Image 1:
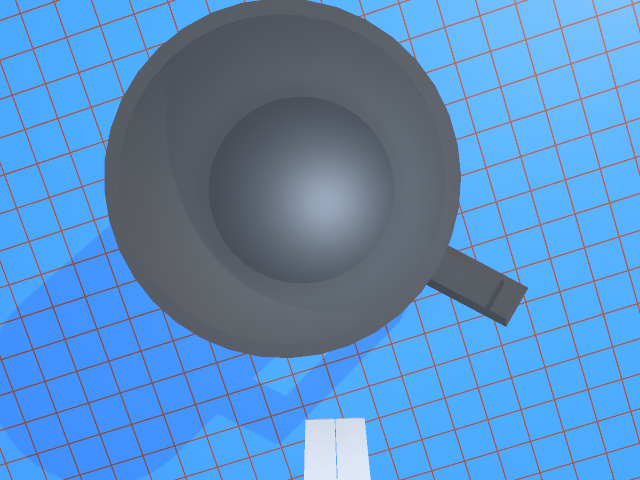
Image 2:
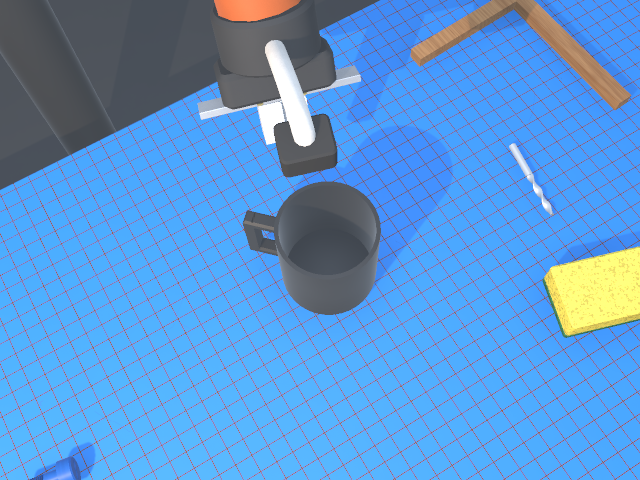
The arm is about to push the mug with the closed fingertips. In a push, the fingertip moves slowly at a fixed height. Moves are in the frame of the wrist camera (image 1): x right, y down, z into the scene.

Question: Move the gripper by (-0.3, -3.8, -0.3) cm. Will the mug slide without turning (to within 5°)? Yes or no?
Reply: Yes

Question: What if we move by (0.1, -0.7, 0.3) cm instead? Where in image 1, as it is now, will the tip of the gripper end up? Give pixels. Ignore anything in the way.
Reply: (337, 402)

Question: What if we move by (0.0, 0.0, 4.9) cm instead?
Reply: (331, 379)

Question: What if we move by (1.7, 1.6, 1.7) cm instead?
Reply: (388, 464)

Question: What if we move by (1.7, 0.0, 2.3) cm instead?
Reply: (386, 403)

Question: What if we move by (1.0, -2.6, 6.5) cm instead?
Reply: (355, 304)

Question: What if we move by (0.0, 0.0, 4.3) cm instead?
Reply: (331, 384)
